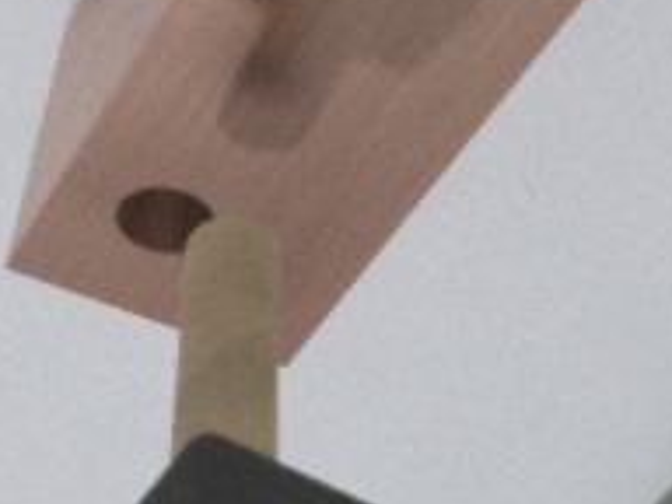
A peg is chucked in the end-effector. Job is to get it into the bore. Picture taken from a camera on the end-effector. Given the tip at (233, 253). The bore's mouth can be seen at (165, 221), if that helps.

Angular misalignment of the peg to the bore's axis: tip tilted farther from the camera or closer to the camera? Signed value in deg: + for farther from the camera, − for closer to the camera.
11.6
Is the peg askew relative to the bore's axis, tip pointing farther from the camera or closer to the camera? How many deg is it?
Farther, 11.6°
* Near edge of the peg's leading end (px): (238, 216)
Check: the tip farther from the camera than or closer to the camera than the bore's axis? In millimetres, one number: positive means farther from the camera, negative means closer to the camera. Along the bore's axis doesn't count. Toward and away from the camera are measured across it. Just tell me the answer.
-9
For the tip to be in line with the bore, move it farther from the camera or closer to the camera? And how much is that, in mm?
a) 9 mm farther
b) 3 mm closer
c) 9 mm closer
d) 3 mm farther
a
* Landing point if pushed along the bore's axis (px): (246, 158)
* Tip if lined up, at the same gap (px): (149, 316)
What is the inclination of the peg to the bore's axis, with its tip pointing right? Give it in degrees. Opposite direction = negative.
-3.3
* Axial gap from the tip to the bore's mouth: 9 mm
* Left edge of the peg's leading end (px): (186, 248)
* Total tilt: 12.1°
